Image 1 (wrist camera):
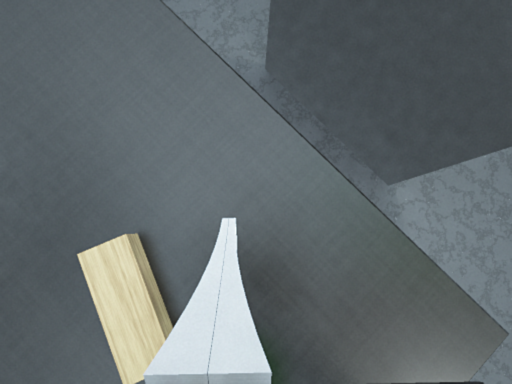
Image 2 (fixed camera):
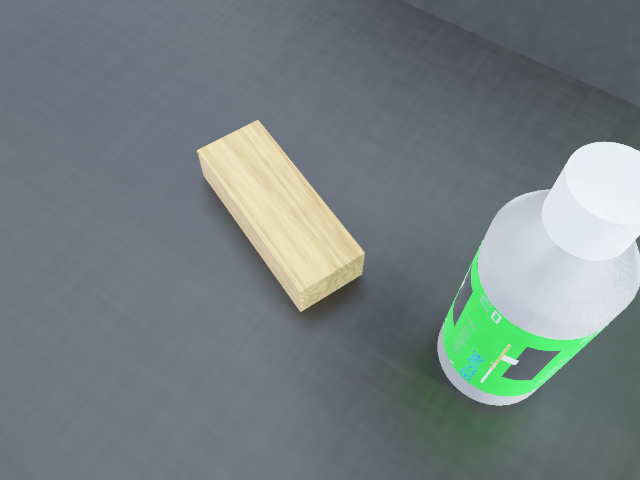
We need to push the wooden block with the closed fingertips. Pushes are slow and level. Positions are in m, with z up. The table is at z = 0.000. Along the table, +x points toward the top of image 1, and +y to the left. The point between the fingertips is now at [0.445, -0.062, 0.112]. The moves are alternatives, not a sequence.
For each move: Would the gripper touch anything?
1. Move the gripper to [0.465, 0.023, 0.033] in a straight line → No
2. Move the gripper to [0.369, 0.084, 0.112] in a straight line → No
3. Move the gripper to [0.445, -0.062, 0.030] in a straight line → No
